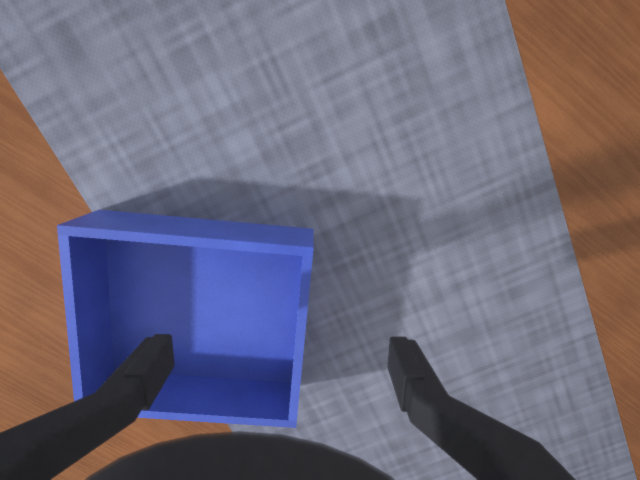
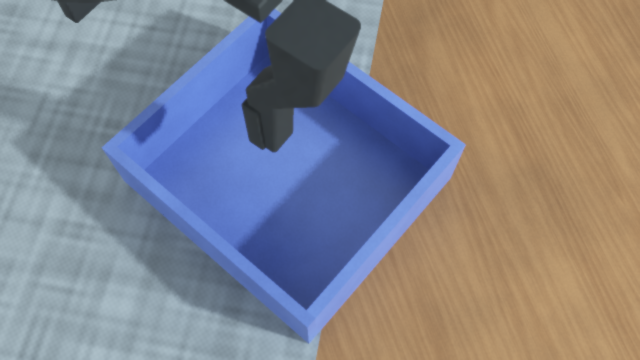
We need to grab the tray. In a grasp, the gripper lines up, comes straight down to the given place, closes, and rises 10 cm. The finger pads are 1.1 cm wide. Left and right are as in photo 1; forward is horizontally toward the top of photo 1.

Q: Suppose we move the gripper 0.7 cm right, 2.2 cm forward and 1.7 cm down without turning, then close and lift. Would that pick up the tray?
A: No

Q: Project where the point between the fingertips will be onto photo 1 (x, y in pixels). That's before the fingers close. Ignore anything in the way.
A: [301, 278]

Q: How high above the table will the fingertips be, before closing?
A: 3.5 cm

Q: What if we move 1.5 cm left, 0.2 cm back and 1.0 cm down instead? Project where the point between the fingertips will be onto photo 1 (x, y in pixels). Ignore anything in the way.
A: [245, 342]

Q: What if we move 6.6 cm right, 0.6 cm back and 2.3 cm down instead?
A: [437, 333]

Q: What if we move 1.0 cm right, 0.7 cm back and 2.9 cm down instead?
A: [309, 327]
